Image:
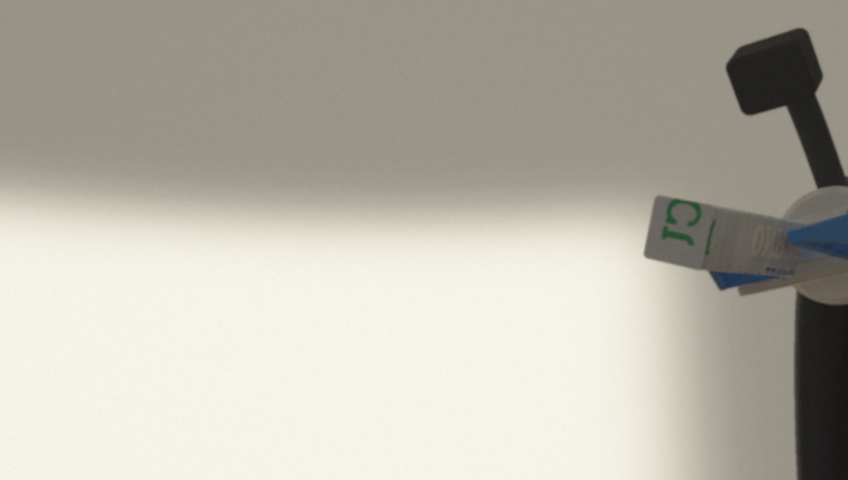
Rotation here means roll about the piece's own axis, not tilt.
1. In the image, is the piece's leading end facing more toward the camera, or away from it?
Toward

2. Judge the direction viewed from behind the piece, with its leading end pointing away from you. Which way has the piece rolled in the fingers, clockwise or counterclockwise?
Counterclockwise
